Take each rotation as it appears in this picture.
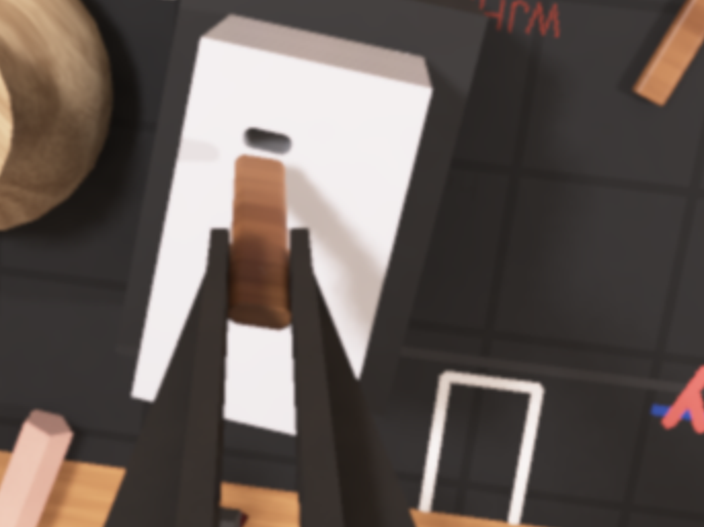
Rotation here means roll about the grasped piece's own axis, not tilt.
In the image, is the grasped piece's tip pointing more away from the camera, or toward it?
away

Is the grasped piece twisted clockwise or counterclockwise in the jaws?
clockwise
